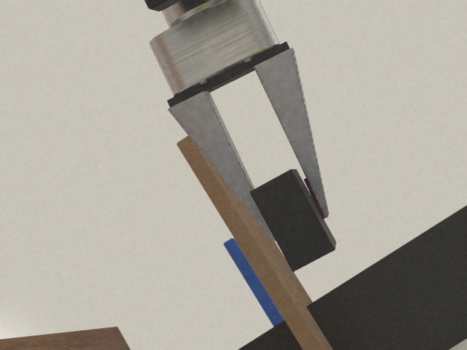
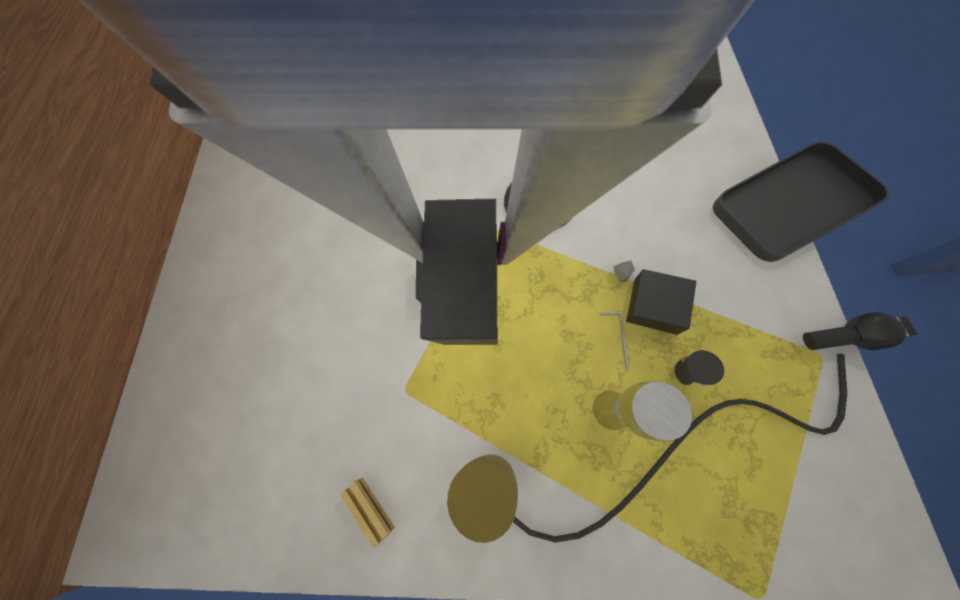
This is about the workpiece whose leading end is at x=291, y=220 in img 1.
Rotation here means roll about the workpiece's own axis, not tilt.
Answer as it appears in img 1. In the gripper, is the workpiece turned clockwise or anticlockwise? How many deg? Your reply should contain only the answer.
3.4° anticlockwise

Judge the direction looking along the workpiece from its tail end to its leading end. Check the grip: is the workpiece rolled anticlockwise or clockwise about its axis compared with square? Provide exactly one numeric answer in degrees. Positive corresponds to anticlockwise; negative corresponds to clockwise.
-3.4

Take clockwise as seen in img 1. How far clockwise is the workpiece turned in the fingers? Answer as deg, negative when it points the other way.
-3.4
